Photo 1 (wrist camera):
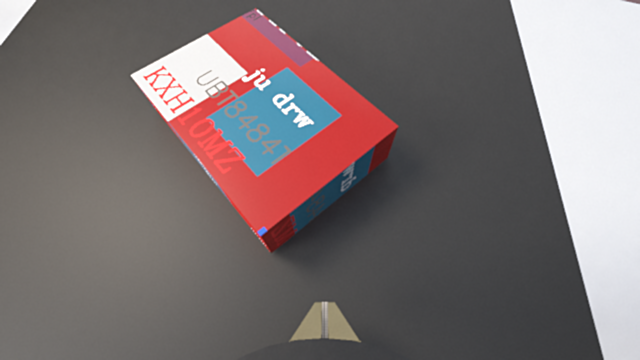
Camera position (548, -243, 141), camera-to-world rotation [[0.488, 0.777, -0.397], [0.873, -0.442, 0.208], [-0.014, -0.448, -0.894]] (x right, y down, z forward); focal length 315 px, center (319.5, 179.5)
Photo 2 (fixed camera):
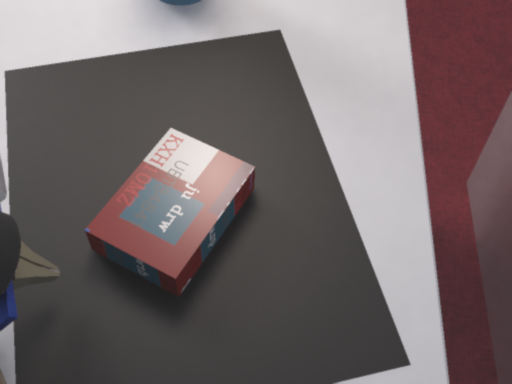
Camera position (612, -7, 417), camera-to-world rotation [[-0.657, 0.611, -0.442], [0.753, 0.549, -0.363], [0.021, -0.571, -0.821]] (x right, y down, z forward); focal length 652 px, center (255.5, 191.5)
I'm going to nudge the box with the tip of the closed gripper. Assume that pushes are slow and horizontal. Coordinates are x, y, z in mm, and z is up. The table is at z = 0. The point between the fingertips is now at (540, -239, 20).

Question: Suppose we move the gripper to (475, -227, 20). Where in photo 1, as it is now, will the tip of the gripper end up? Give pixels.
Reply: (276, 159)

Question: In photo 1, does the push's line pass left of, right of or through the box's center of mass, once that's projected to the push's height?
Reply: Through it

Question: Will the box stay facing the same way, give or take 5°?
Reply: Yes.
